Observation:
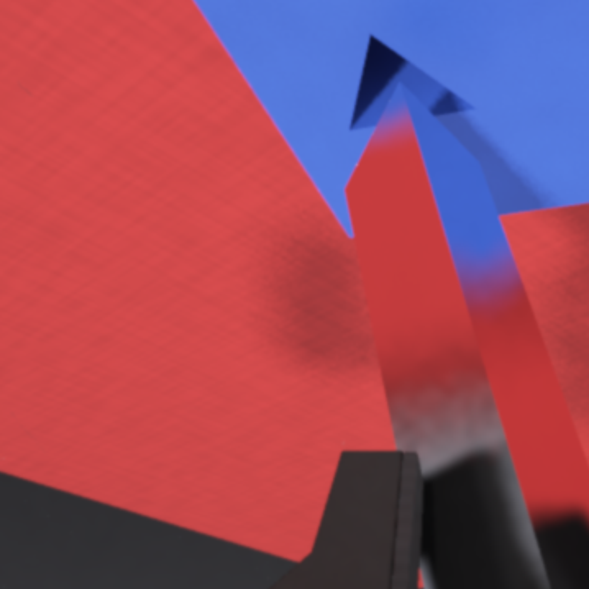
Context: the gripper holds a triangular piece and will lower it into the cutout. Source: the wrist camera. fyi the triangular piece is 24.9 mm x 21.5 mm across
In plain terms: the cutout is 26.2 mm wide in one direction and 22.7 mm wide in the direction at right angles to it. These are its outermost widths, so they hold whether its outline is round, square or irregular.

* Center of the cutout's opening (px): [399, 93]
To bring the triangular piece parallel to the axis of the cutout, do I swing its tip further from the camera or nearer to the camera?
Nearer
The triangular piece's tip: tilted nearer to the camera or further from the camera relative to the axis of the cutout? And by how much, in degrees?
Further, 9°
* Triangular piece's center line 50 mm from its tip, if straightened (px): [382, 409]
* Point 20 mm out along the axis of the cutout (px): [389, 174]
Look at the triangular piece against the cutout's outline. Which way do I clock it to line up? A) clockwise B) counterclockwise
B
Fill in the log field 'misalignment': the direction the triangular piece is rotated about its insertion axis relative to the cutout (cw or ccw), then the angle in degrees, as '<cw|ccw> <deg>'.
cw 13
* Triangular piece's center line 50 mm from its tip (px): [474, 377]
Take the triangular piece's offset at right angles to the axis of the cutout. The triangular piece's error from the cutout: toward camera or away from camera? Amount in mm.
Toward camera, 3.3 mm.
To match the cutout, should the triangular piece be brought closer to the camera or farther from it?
Farther
